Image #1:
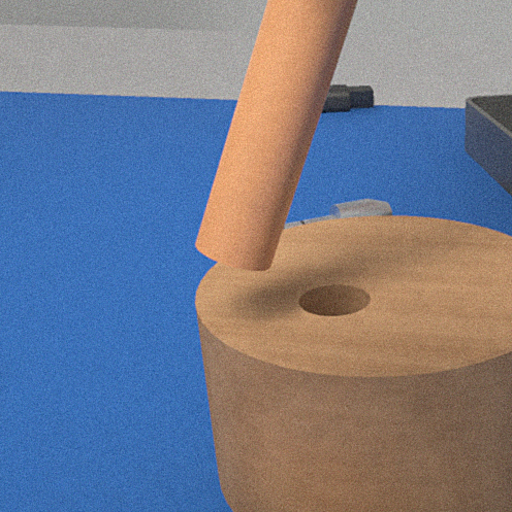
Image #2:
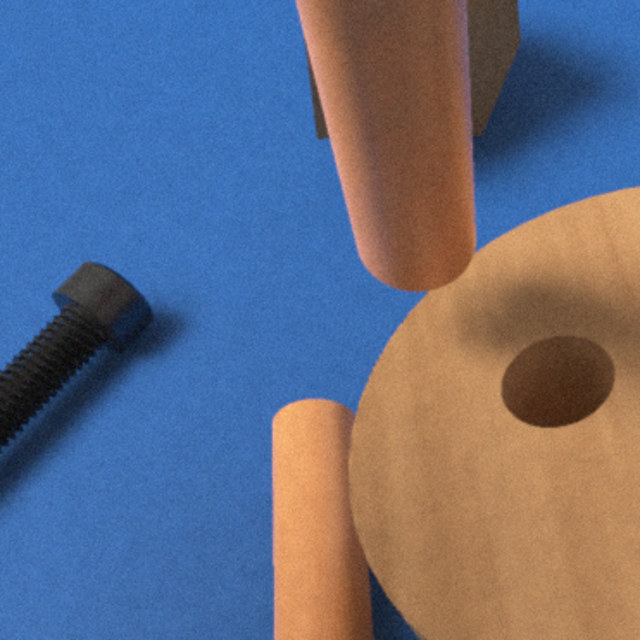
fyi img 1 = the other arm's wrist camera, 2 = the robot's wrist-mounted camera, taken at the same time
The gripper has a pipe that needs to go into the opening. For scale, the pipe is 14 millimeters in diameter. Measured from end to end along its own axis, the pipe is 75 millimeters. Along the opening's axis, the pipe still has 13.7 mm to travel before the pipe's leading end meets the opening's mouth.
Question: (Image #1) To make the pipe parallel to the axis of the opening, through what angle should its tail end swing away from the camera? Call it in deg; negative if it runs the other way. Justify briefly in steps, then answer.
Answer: If it were straight, the pipe would be seen about 67° from end-on
It's seen about 72° from end-on
Its tail end leans 72 - 67 = 5° away from the camera, so its tip points toward the camera
Final answer: -5
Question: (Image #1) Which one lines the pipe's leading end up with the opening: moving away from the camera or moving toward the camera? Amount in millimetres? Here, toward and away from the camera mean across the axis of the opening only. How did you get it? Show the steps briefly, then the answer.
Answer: Image #1: tip at [233, 254], opening at [334, 300]
Image #2: tip at [416, 238], opening at [557, 380]
Let g be the gap along the axis, d the offset away from image #1's camera, and s the offset to the right in image #1
s ≈ -18.2 mm
In image #1 it looks 9.3 mm out along the axis: 0.9 g + 0.44 d + 0.03 s = 9.3
In image #2 it looks -10.5 mm across the axis (right is positive): 0.96 d + 0.27 s = -10.5
Solving: g = 13.8 mm, d = -5.8 mm
Final answer: Away, 5.8 mm
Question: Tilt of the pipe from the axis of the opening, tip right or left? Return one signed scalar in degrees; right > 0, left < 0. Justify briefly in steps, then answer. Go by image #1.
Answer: Tip at [233, 254]
30 mm back along its center line: [282, 97]
If it were straight, that would be at [215, 89]
The difference has a component of 66.1 px right
At about 6.02 px/mm, that's 66.1 / 6.02 = 11.0 mm
Its tail end leans asin(11.0 / 30) = 22° that way, so its tip points left
Final answer: -22
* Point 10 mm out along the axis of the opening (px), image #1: [332, 253]
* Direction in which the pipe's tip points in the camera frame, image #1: [-0.36, 0.89, 0.29]
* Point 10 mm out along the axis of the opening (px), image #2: [539, 325]
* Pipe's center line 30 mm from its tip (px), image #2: [392, 70]
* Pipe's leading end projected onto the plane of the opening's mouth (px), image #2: [450, 316]
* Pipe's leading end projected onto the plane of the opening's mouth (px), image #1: [241, 320]
